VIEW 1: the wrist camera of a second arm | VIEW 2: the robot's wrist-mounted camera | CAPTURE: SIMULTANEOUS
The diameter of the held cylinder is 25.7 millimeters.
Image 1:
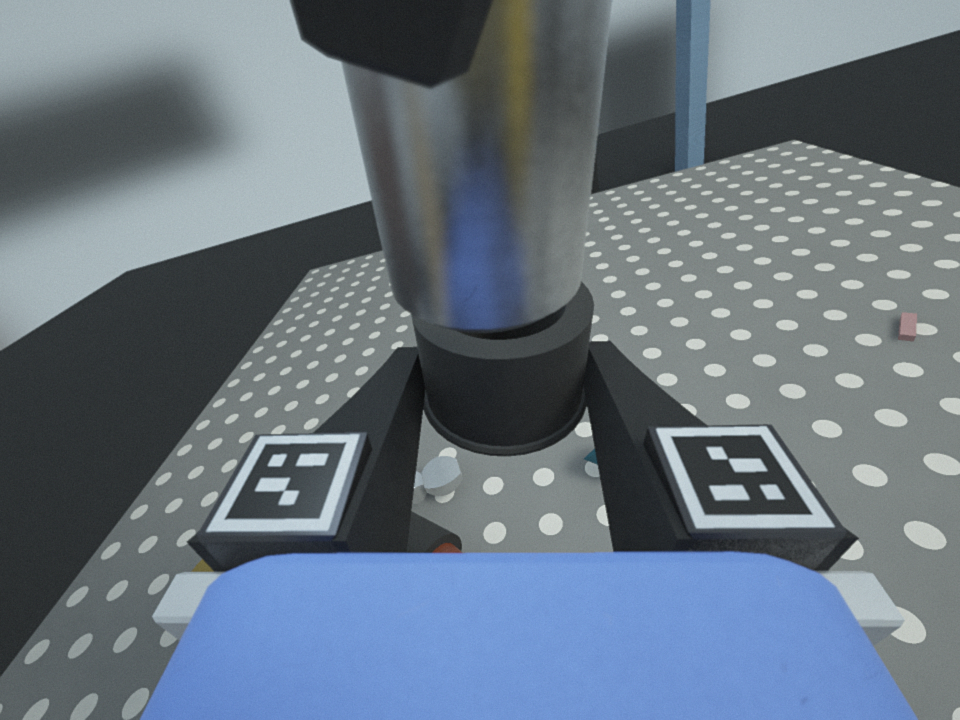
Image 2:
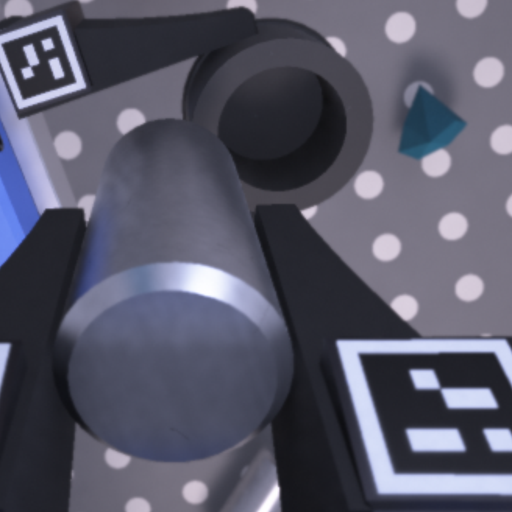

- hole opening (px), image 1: (501, 300)
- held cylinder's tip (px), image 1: (485, 286)
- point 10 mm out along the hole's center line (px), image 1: (500, 257)
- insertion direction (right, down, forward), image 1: [0.06, 0.76, 0.65]
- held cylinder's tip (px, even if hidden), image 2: (168, 181)
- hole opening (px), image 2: (281, 131)
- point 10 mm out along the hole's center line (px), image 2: (289, 144)
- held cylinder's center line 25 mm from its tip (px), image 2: (169, 233)
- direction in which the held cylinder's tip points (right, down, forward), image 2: [0.04, -0.41, 0.91]
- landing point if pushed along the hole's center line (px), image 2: (168, 154)
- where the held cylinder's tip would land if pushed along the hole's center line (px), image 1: (490, 380)

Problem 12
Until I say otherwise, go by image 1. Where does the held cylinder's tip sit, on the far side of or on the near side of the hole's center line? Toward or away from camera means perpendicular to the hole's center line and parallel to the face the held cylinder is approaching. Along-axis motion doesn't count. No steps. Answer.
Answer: near side

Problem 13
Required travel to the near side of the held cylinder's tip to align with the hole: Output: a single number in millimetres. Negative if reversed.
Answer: -24

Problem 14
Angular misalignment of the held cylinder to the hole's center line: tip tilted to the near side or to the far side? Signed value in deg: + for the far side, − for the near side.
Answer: 0
